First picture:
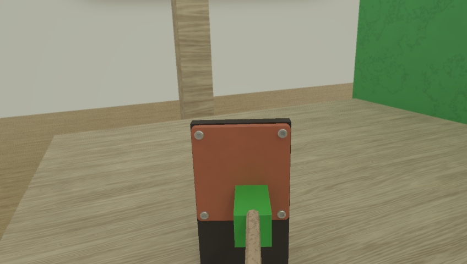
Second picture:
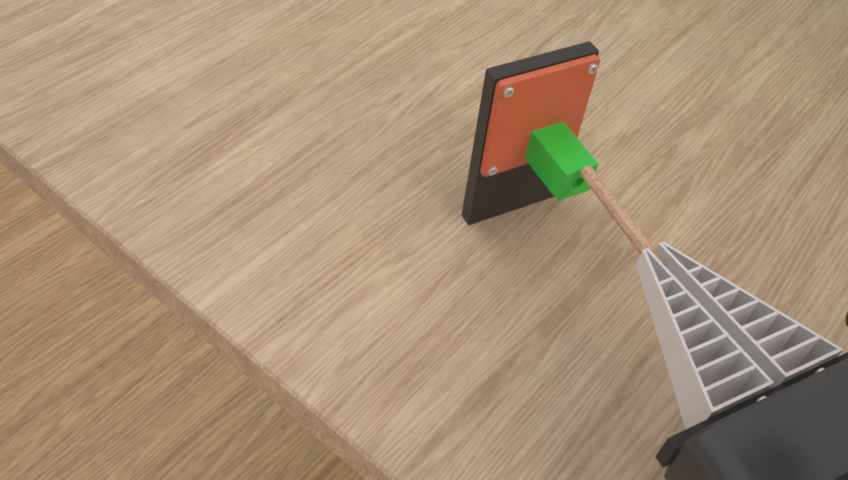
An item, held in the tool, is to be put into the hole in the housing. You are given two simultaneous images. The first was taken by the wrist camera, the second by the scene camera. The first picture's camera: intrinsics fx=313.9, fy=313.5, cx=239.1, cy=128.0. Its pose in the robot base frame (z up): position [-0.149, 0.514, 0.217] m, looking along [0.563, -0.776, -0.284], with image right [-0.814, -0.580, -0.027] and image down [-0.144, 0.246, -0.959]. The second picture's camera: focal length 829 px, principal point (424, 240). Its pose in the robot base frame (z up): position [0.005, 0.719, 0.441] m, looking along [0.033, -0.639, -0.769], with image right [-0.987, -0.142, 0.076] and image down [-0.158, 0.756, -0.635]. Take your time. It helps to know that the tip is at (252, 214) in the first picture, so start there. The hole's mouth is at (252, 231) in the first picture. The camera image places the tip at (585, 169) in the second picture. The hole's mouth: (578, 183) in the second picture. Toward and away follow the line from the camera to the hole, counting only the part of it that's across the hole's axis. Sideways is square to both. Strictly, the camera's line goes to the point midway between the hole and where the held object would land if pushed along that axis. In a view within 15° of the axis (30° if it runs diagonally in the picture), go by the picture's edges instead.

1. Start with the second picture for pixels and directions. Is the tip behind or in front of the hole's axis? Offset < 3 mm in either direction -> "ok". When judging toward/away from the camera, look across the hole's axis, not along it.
in front

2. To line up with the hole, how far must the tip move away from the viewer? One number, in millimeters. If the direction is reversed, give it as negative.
9.8

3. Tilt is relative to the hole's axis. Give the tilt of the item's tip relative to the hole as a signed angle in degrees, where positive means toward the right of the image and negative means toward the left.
+2°

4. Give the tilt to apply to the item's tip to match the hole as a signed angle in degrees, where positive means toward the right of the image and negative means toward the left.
-2°

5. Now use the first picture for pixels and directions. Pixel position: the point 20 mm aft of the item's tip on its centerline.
(253, 237)

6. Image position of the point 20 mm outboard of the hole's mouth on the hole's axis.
(253, 254)

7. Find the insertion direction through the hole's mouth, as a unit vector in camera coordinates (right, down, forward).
[0.02, -0.28, 0.96]

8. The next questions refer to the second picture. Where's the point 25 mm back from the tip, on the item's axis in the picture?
(609, 202)

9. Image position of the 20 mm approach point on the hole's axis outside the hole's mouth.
(598, 207)

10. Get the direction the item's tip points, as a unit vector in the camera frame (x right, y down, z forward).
[-0.42, -0.74, 0.53]

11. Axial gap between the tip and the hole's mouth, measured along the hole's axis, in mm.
1.8 mm

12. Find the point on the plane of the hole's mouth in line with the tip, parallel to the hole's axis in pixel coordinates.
(583, 167)

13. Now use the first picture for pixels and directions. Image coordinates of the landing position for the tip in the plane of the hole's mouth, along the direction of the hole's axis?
(252, 212)

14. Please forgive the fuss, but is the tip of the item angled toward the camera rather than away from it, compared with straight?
Yes

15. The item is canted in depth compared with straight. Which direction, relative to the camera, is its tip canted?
Toward the camera
